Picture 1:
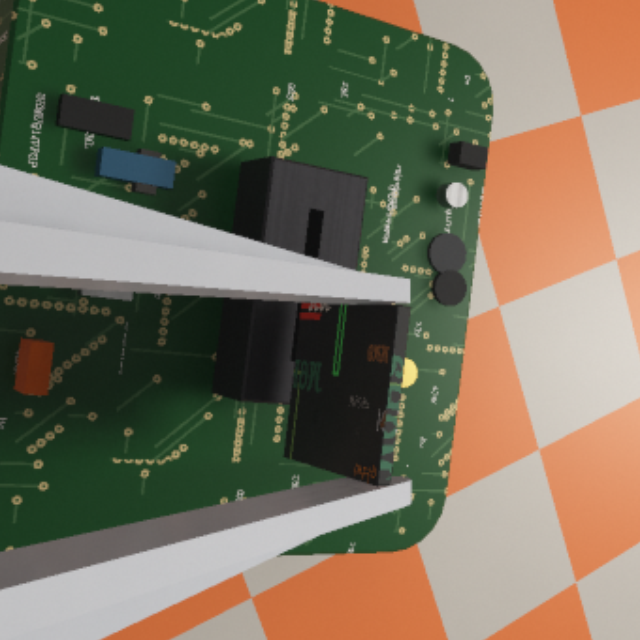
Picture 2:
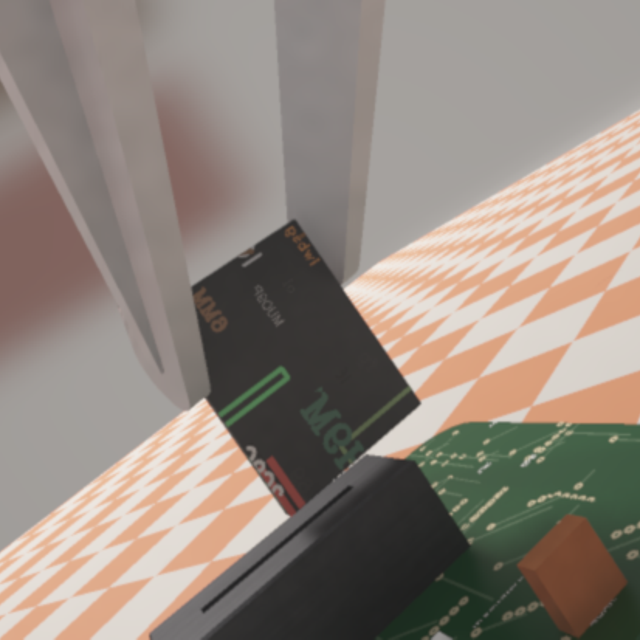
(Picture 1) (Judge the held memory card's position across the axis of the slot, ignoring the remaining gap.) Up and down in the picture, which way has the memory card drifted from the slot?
Down
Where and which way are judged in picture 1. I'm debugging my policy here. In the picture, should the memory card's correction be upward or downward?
Upward
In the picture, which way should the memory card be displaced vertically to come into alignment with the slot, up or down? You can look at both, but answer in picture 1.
Up
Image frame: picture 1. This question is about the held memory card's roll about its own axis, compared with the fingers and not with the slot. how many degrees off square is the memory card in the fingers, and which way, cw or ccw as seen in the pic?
6° cw
